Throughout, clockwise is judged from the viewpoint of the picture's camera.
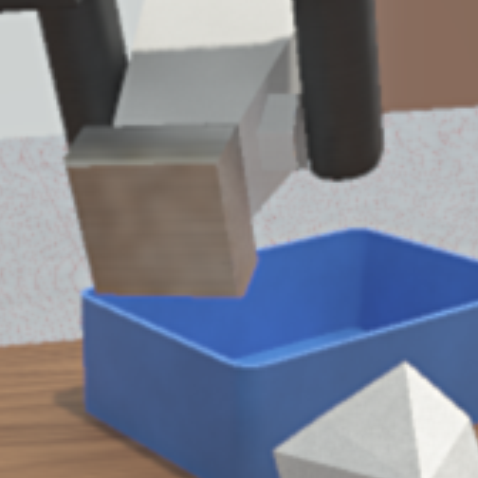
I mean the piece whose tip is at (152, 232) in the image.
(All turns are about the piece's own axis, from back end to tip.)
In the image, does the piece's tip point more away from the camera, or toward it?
Toward
